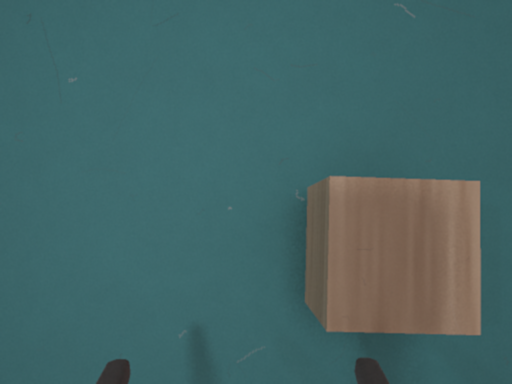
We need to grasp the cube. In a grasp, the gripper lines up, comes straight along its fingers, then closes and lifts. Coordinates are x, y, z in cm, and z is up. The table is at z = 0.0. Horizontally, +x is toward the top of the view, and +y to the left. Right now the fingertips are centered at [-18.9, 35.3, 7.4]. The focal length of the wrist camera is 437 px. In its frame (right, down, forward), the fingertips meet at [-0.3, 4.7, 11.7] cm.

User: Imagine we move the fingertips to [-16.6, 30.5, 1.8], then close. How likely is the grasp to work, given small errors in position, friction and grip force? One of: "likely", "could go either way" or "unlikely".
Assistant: could go either way

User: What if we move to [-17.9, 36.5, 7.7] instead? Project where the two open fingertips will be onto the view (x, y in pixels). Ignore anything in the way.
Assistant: [81, 332] and [311, 331]

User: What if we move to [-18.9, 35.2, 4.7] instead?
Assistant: [153, 340] and [336, 339]

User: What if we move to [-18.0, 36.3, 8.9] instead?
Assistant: [67, 350] and [325, 349]
